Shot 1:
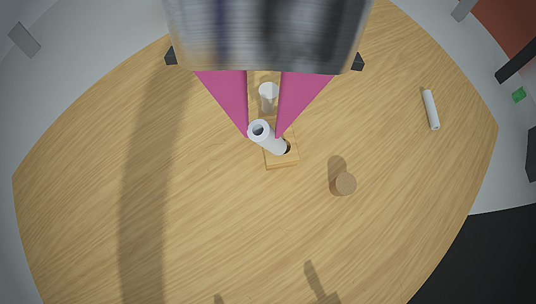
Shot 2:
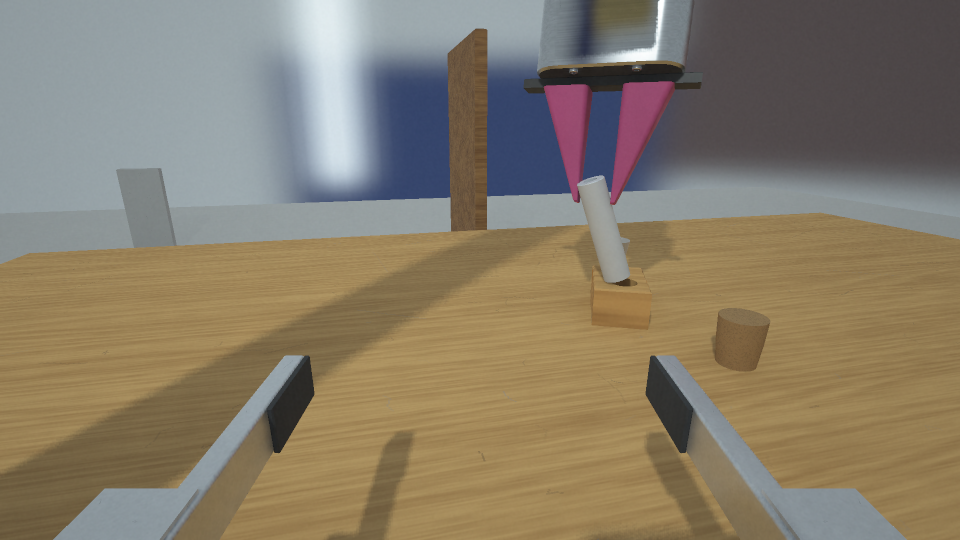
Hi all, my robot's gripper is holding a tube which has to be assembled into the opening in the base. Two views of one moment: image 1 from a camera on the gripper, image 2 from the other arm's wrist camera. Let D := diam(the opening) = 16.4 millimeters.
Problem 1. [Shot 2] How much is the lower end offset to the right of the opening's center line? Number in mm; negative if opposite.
-4.4

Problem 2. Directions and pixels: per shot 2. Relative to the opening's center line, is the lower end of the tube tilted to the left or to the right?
right

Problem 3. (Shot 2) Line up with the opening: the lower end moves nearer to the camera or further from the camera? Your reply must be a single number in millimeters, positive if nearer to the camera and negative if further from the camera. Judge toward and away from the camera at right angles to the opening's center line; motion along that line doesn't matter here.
-1.8

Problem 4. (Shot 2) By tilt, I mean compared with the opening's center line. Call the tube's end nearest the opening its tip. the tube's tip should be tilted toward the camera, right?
yes

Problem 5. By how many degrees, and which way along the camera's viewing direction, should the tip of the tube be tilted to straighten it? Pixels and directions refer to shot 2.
7° toward the camera
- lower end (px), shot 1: [278, 147]
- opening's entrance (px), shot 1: [282, 146]
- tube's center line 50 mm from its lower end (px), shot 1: [263, 134]
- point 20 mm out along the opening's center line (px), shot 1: [284, 138]
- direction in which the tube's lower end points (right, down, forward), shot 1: [0.27, 0.16, 0.95]
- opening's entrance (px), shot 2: [623, 282]
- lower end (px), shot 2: [617, 276]
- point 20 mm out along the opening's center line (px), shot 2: [626, 251]
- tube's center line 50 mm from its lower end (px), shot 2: [596, 201]
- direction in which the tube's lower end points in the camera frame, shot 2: [0.33, 0.90, 0.29]
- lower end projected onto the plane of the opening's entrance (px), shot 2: [616, 282]
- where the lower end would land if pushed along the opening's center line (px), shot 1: [278, 148]

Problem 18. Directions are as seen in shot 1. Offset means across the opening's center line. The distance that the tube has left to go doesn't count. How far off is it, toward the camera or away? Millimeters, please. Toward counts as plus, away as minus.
+3.2 mm

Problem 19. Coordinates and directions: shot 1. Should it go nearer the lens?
No

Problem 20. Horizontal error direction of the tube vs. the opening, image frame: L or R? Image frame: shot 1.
L

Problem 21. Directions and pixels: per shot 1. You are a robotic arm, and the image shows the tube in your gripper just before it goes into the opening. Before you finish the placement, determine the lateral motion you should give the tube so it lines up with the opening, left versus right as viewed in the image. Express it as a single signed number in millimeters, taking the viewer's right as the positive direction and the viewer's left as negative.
+3.4 mm
